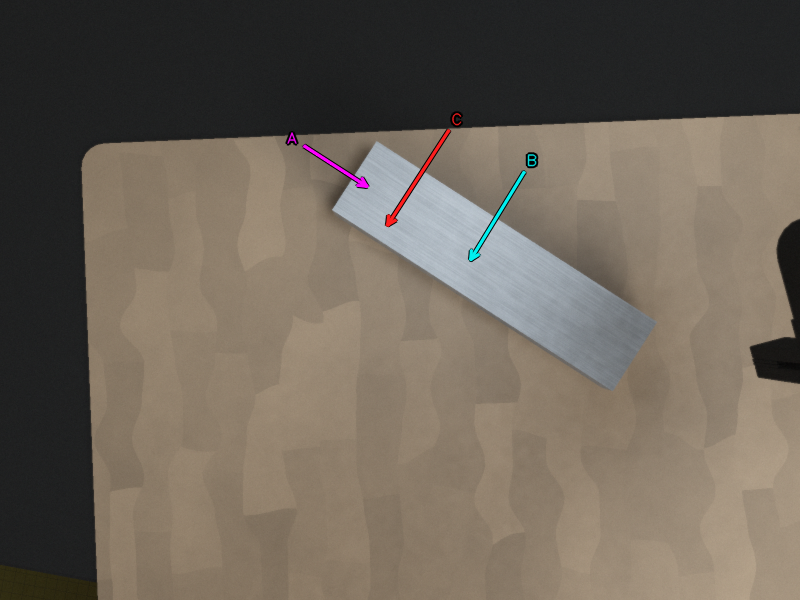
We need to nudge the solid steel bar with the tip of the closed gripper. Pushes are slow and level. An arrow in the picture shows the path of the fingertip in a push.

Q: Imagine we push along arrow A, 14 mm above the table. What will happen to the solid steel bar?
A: It slides along with almost no turn.

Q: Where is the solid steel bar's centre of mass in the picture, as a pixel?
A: (491, 267)
